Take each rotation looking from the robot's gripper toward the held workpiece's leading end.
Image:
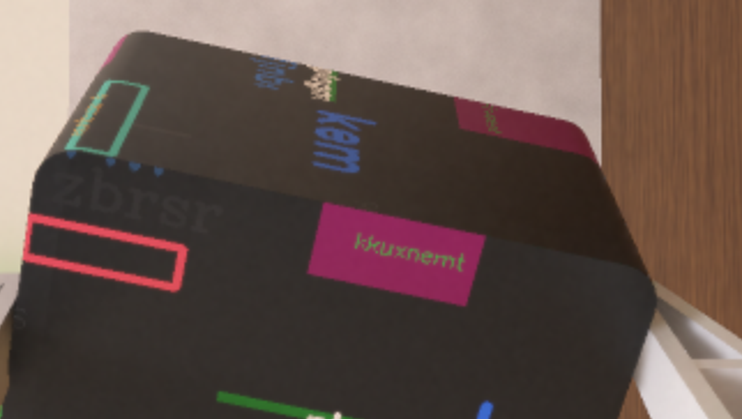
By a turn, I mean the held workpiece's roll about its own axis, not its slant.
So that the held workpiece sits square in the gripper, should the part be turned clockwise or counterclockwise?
counterclockwise
